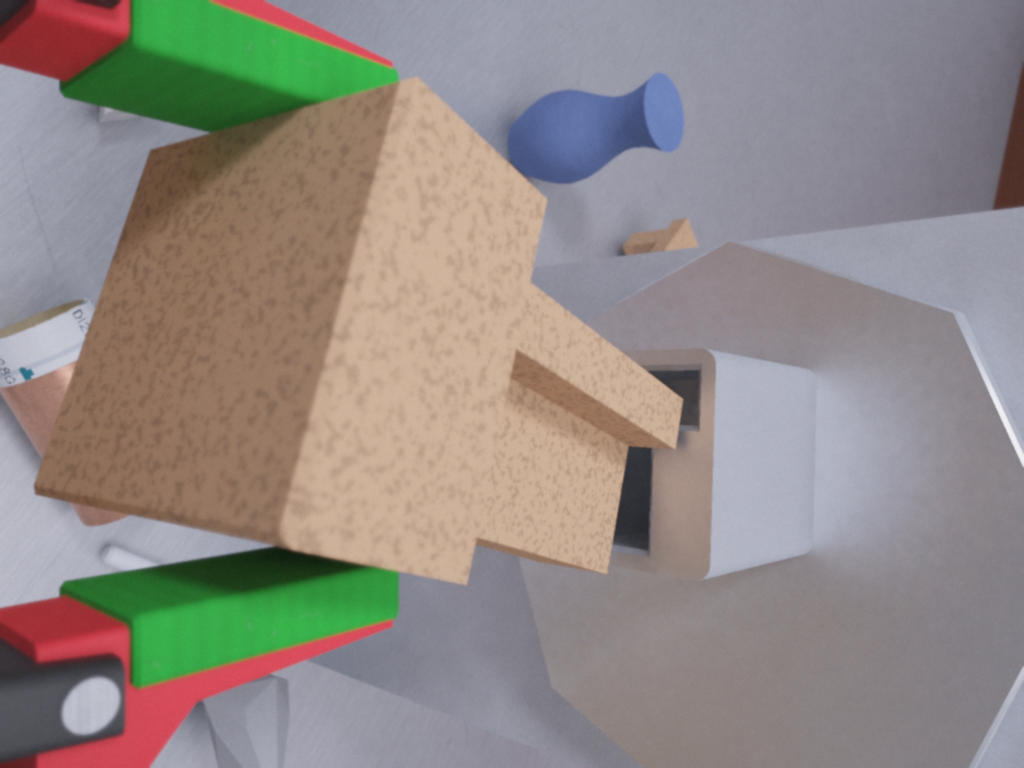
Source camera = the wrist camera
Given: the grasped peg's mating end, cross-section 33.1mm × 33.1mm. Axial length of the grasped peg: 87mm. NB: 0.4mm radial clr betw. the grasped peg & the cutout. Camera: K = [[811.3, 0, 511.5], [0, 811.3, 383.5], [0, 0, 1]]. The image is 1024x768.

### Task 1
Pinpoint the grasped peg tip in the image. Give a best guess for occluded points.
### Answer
(588, 480)

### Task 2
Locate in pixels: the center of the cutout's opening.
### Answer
(615, 457)

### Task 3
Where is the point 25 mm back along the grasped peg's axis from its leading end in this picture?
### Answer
(516, 446)

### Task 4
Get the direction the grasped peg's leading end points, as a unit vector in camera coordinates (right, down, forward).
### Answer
[0.55, 0.31, 0.77]

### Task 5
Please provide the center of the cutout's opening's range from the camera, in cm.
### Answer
15.9 cm

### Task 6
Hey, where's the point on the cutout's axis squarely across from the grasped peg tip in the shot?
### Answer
(597, 458)

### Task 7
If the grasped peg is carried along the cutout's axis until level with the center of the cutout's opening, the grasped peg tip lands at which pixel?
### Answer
(606, 479)

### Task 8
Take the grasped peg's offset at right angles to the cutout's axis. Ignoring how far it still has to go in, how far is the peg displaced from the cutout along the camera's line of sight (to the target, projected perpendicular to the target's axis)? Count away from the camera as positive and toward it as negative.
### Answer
+2.3 mm

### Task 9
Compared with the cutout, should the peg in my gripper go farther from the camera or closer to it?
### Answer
It should go closer to the camera.

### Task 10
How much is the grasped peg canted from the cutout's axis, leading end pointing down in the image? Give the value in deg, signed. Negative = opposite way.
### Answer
14

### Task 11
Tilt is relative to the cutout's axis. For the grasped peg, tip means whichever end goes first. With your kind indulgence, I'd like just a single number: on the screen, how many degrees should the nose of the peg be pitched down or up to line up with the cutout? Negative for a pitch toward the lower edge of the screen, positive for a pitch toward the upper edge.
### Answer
+14°

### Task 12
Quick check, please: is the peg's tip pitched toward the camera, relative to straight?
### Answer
No

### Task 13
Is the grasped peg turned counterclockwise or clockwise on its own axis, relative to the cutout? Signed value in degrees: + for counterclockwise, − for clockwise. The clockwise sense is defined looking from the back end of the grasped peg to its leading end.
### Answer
0
